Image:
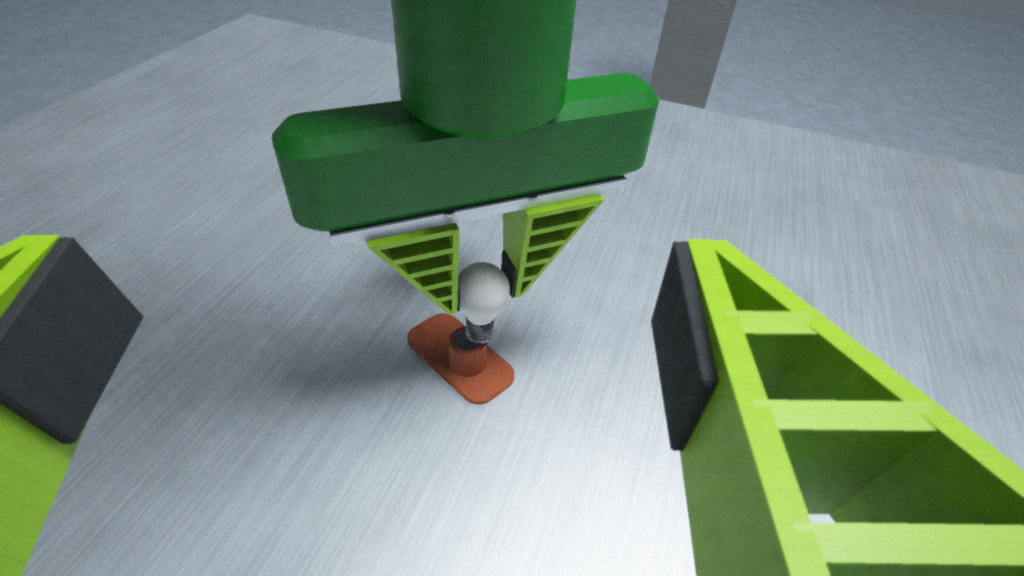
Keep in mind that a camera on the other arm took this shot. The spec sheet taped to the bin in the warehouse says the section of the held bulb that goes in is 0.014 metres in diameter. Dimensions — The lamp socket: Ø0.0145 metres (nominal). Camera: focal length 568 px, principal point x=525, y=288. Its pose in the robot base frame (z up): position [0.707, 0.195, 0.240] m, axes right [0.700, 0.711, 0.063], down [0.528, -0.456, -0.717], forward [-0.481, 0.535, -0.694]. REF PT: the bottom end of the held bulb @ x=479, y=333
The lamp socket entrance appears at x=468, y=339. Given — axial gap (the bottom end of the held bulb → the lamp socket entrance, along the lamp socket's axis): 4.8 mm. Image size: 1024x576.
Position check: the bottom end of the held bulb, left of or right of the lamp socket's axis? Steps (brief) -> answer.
Leading end at x=479, y=333, lamp socket at x=468, y=339
Gap along the axis ≈ 4.8 mm
Pushed straight in, it lands at x=479, y=339
Its miss has a component of 11.0 px right
Scale that way ≈ 2.0 px/mm
Offset = 11.0 / 2.0 = 5.5 mm
So: Right

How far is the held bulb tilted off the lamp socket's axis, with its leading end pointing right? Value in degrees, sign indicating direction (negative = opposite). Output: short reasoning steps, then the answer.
Leading end at x=479, y=333
30 mm back along its center line: x=481, y=289
If it were straight, that would be at x=479, y=290
The difference has a component of 2.4 px right
At about 2.17 px/mm, that's 2.4 / 2.17 = 1.1 mm
Its rear end leans asin(1.1 / 30) = 2° that way, so its leading end points left
So: -2

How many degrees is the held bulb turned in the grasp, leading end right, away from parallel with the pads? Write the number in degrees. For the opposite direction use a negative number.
-2

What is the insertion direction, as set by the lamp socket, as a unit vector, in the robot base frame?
[0.00, 0.00, -1.00]

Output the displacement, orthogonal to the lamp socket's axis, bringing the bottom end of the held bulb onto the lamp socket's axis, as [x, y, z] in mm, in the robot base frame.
[-3.7, -4.1, 0.0]

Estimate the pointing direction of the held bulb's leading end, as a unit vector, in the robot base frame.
[-0.01, -0.04, -1.00]

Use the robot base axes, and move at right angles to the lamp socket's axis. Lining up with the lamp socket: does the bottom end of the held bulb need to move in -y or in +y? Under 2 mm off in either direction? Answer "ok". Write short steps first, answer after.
Move right ≈ -5.5 mm, along [0.65, 0.76, 0.00]
Move away from the camera ≈ 0.2 mm, along [-0.76, 0.65, 0.00]
y: -5.5 × 0.76 + 0.2 × 0.65 = -4.0 mm
So: -y

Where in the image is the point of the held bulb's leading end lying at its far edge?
x=479, y=323

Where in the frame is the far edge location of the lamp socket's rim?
x=468, y=328

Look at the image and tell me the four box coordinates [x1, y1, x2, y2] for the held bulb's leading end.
[465, 323, 492, 343]

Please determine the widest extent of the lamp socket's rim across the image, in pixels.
29 px

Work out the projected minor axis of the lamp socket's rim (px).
22 px

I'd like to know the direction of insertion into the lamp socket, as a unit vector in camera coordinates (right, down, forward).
[-0.06, 0.72, 0.69]

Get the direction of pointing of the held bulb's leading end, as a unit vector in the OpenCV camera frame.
[-0.10, 0.73, 0.67]
